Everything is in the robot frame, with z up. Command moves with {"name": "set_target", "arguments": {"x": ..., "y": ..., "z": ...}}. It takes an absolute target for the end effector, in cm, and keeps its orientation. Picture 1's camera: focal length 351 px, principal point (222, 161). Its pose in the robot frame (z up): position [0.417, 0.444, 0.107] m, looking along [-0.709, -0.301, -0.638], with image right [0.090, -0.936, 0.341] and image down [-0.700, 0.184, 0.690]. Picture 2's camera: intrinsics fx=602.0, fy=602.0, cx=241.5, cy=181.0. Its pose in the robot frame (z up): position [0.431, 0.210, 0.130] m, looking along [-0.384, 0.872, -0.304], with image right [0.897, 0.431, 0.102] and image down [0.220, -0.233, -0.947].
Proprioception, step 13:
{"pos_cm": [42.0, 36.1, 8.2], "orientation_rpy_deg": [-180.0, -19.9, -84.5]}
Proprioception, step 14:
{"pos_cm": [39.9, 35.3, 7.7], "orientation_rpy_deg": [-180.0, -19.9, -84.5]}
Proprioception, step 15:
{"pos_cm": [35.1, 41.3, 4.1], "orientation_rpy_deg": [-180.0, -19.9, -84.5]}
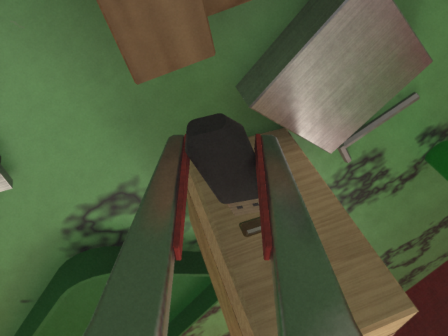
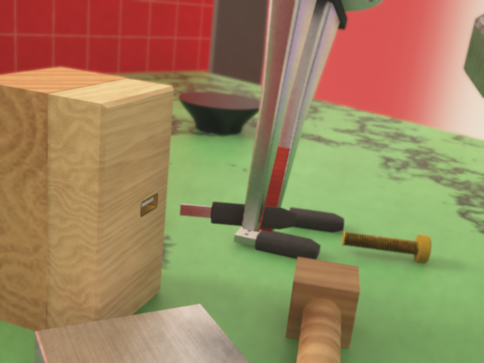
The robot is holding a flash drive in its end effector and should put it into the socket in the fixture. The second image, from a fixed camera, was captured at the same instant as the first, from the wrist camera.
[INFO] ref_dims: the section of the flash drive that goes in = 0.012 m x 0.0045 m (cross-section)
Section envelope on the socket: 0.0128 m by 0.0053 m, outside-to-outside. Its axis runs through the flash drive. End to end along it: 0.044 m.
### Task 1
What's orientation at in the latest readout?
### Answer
[-180.0, -19.9, -84.5]
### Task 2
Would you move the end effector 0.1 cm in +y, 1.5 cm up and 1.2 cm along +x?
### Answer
{"name": "set_target", "arguments": {"x": 36.3, "y": 41.4, "z": 5.6}}
